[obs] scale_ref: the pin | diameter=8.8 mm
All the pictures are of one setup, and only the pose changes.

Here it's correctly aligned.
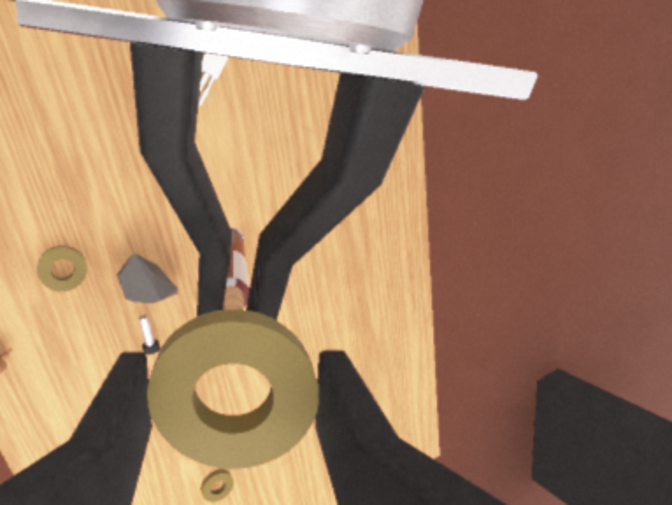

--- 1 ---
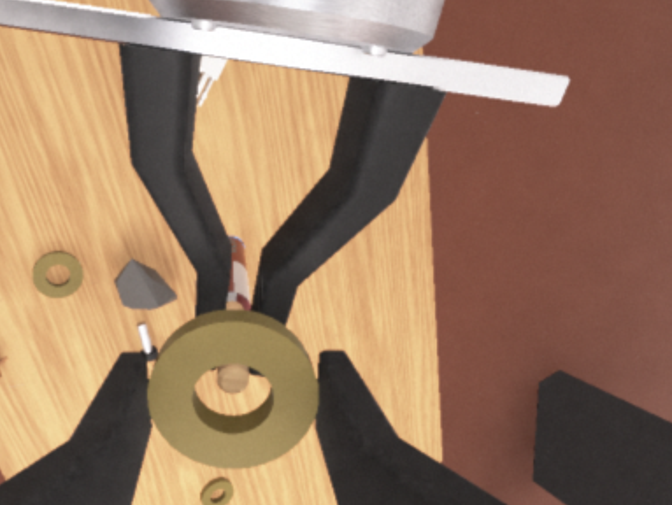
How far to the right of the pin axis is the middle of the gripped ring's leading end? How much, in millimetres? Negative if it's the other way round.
0
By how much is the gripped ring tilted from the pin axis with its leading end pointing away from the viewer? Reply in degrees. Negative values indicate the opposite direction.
0
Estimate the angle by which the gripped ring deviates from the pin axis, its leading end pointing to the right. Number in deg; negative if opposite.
0

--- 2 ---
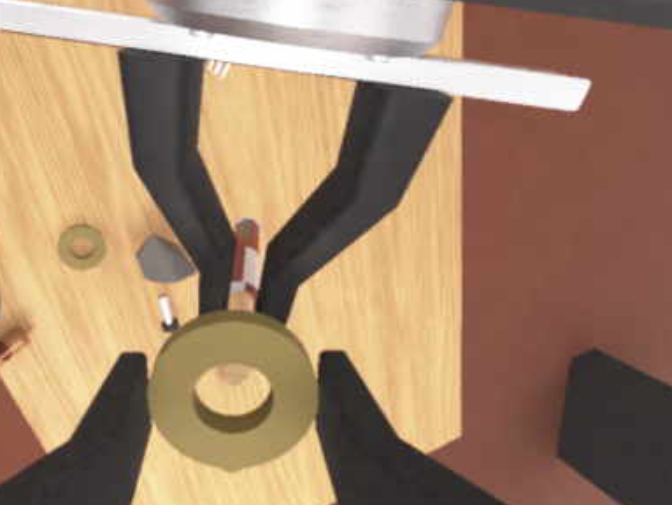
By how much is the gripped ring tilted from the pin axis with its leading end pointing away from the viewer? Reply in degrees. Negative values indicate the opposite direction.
5
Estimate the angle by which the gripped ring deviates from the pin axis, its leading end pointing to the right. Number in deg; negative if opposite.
-3
